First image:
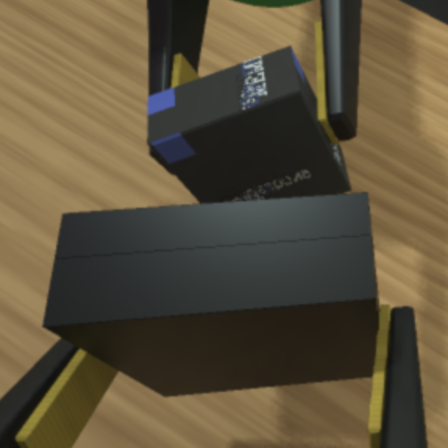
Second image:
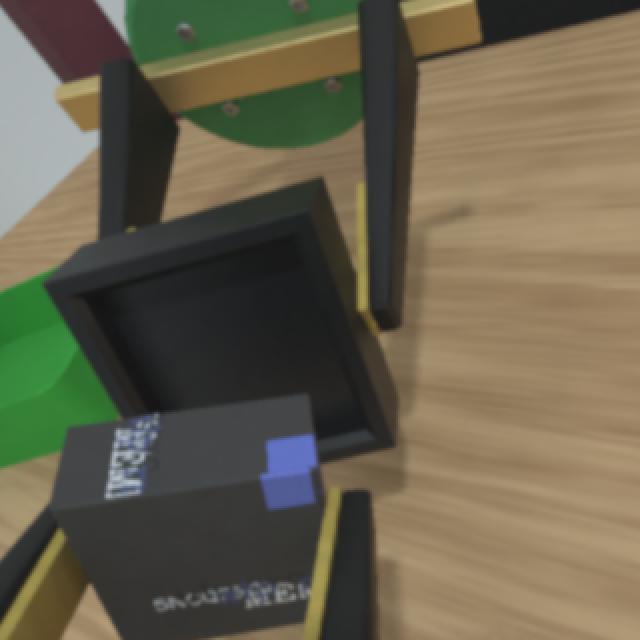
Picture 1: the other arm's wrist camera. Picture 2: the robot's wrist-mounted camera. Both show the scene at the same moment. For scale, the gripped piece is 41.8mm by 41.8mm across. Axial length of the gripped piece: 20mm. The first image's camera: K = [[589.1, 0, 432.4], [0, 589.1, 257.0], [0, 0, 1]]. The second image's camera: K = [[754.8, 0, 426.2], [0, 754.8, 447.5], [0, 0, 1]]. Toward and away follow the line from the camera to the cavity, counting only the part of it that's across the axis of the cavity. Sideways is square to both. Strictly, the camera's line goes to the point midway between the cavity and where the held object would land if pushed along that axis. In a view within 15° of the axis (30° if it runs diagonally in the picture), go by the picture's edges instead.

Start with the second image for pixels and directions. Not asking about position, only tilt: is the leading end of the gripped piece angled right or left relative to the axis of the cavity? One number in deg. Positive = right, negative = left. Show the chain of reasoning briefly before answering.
Leading end at (215, 489)
20 mm back along its center line: (214, 569)
If it were straight, that would be at (189, 559)
The difference has a component of 26.3 px right
At about 5.81 px/mm, that's 26.3 / 5.81 = 4.5 mm
Its back end leans asin(4.5 / 20) = 13° that way, so its leading end points left
Answer: -13
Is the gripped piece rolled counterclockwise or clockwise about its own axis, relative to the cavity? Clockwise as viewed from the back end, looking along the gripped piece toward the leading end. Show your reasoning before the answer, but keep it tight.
Across its leading end, its midline runs from (108, 505) to (319, 473)
Matched to the cavity, that would run from (118, 520) to (313, 457)
So it's rolled about 13° clockwise
Answer: Clockwise
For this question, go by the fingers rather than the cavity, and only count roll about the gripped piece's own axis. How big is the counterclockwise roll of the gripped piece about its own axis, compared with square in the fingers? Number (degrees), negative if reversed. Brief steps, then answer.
Across its leading end, its midline runs from (108, 505) to (319, 473)
Square in the fingers, that would run from (109, 506) to (318, 472)
So it's rolled about 1° clockwise
Answer: -1
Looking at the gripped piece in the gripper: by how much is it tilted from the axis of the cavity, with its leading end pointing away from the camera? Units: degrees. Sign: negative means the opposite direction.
-2
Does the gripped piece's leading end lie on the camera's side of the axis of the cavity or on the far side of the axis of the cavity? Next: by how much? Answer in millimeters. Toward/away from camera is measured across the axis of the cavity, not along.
6.0 mm to the far side
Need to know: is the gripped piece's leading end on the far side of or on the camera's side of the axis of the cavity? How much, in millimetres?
6.0 mm to the far side
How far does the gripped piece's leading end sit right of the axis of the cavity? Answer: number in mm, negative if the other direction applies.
6.0
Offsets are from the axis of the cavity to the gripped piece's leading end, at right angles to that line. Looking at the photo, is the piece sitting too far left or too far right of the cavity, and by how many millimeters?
Too far right, 6.0 mm
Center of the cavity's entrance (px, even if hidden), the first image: (252, 263)
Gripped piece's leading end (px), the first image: (259, 170)
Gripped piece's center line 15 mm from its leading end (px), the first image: (255, 135)
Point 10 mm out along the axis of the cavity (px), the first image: (253, 227)
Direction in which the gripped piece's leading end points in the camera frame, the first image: [0.26, 0.79, -0.56]
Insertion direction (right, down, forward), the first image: [0.11, 0.90, -0.42]
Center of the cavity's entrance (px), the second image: (230, 372)
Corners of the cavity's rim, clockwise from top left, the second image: (80, 302), (292, 244), (365, 434), (180, 477)
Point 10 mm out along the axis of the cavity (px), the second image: (221, 394)
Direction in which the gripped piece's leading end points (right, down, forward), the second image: [-0.19, -0.67, 0.72]
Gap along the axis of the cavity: 32.9 mm
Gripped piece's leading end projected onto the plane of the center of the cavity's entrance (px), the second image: (247, 402)
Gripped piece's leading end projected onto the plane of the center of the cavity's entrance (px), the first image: (258, 276)
